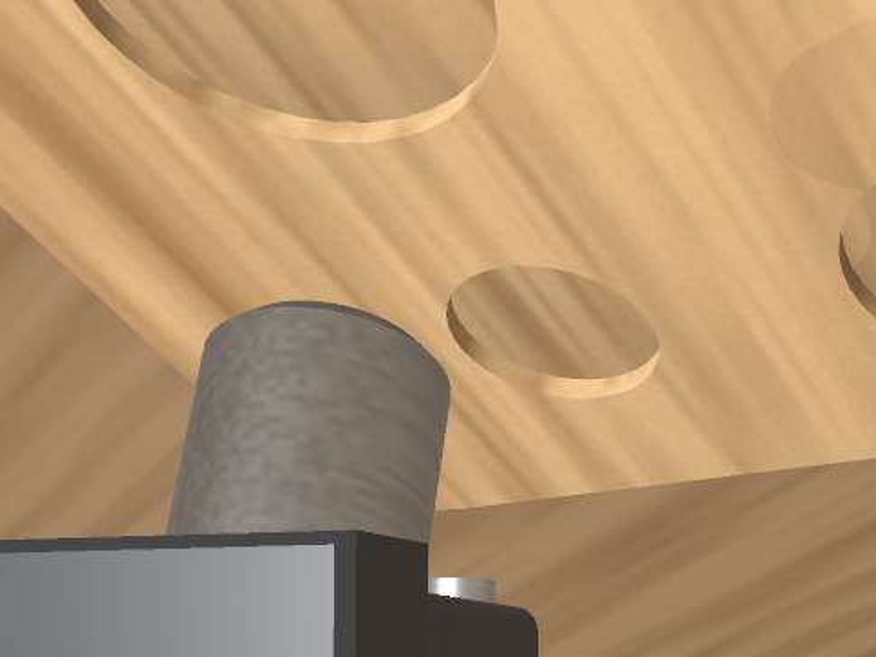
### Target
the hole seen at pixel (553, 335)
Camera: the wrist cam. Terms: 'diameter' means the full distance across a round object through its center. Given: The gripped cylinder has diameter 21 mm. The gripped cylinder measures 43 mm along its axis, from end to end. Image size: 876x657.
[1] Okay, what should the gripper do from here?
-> Tilt the gripped cylinder's tail end 5° left and 2° toward the camera, pivoting on its tip. Shift the gripped cylinder 19 mm right and 18 mm away from the camera. Then slide it straight in.

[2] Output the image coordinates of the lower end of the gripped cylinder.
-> [331, 356]

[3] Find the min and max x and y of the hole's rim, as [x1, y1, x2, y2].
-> [446, 266, 659, 397]

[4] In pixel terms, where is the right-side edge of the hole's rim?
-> [656, 364]

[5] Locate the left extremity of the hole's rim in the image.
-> [447, 304]

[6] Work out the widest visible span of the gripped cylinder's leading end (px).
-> 202 px

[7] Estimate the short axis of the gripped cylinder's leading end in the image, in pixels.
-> 100 px

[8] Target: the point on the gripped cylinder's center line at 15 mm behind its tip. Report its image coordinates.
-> [305, 507]

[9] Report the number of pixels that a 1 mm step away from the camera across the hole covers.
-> 5.7

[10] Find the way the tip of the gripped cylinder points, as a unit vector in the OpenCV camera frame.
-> [0.04, -0.91, 0.41]

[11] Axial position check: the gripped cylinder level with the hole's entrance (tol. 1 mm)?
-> No

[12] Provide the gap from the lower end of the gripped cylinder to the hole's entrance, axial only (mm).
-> 21 mm

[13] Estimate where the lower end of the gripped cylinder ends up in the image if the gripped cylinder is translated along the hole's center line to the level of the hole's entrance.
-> [385, 171]

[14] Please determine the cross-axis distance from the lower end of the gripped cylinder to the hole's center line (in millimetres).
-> 26 mm
